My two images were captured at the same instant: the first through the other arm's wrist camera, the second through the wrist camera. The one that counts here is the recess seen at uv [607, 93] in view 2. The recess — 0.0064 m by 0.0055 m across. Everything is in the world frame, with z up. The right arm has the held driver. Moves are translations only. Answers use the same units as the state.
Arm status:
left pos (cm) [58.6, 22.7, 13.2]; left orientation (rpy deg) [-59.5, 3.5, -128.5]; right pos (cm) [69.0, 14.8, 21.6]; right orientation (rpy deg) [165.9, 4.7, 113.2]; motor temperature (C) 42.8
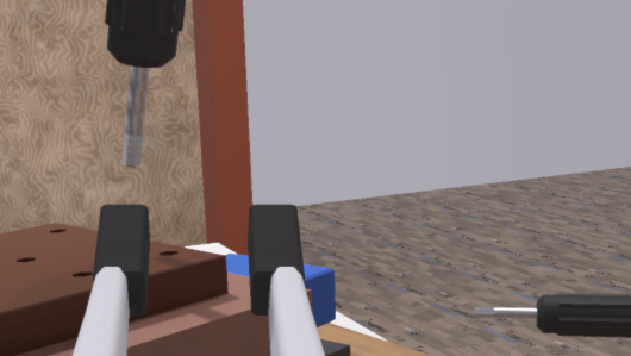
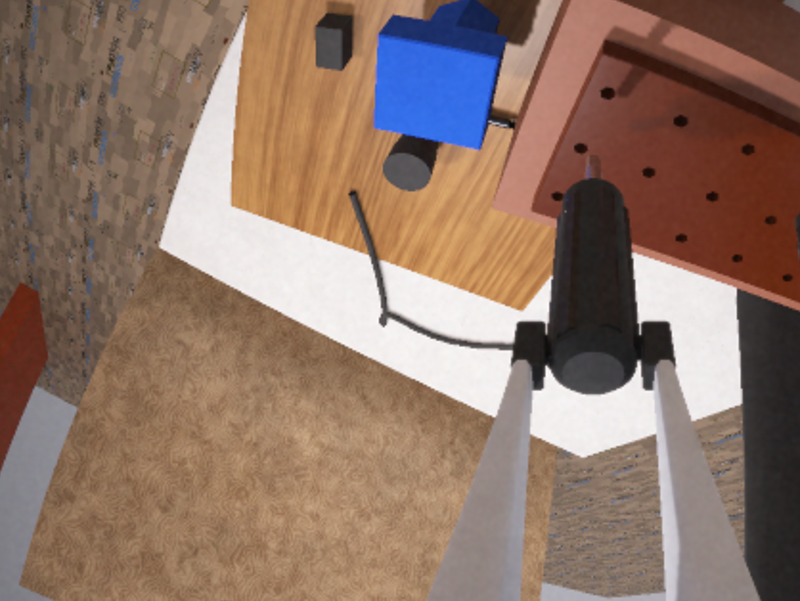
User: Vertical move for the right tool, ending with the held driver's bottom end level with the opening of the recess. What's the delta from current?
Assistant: [0.0, 0.0, -2.6]

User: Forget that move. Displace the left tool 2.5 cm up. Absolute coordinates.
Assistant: [58.6, 22.7, 15.7]
